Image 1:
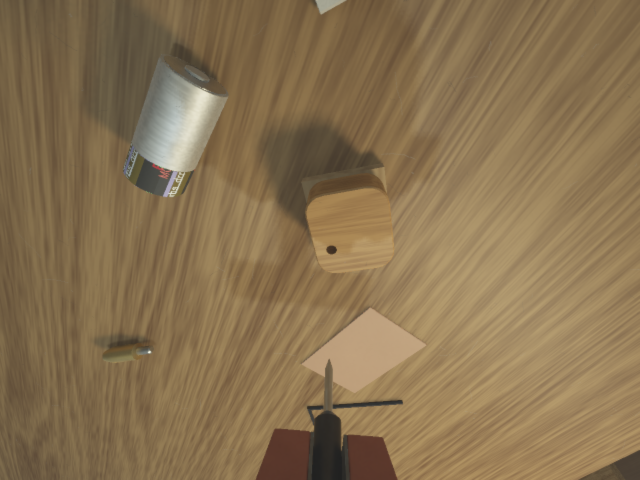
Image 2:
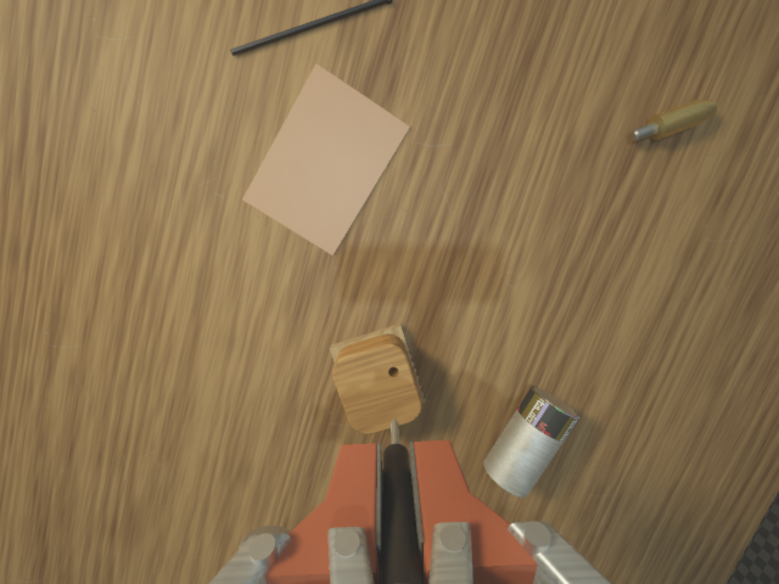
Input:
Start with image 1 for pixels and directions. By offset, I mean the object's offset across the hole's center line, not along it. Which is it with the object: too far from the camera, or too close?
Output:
Too far from the camera, 7 mm.
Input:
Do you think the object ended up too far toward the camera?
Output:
No
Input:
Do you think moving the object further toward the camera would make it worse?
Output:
No
